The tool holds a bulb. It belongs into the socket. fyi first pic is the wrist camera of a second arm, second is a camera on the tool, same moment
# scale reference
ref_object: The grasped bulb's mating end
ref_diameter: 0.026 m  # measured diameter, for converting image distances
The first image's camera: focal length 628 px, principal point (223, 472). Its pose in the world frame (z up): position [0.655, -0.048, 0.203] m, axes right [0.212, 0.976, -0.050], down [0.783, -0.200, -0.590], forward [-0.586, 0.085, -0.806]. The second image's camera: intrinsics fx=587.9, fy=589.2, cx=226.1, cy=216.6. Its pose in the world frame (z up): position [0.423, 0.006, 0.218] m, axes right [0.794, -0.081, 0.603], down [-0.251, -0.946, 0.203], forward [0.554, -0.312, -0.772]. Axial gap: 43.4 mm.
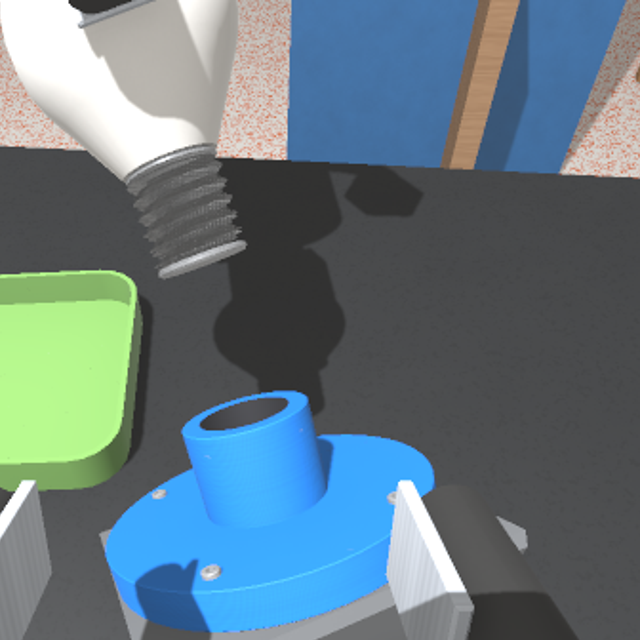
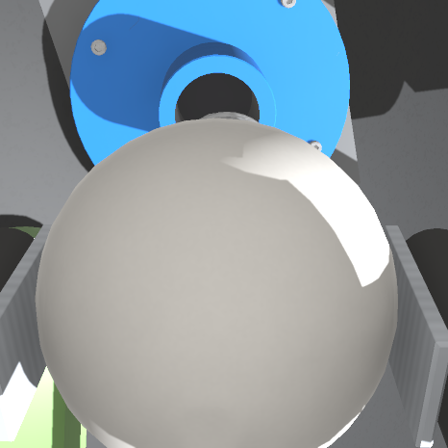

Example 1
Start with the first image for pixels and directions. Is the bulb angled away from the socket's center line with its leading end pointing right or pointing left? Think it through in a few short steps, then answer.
Leading end at (203, 263)
50 mm back along its center line: (136, 65)
If it were straight, that would be at (147, 55)
The difference has a component of 13.5 px left
At about 4.06 px/mm, that's 13.5 / 4.06 = 3.3 mm
Its tail end leans asin(3.3 / 50) = 4° that way, so its leading end points right
So: right
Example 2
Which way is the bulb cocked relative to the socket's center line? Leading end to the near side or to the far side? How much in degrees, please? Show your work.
Leading end at (203, 263)
50 mm back along its center line: (136, 65)
If it were straight, that would be at (147, 55)
The difference has a component of 4.7 px to the far side
At about 1.17 px/mm, that's 4.7 / 1.17 = 4.0 mm
Its tail end leans asin(4.0 / 50) = 5° that way, so its leading end points to the near side
So: near side, 5°
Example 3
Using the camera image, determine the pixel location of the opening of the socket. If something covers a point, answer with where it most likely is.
(243, 413)
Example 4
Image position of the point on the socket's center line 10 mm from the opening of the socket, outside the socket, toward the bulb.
(235, 380)
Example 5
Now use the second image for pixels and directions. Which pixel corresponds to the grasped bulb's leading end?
(227, 158)
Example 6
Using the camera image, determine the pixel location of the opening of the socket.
(217, 115)
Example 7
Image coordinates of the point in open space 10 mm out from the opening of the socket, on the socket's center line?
(218, 124)
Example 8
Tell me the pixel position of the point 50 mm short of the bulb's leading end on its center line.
(219, 263)
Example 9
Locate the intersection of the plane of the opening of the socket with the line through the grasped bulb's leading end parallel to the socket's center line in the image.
(220, 115)
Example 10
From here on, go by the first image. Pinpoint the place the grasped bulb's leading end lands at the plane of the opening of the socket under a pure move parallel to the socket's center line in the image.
(244, 413)
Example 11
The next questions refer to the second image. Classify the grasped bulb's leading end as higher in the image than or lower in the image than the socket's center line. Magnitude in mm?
higher, 0.1 mm
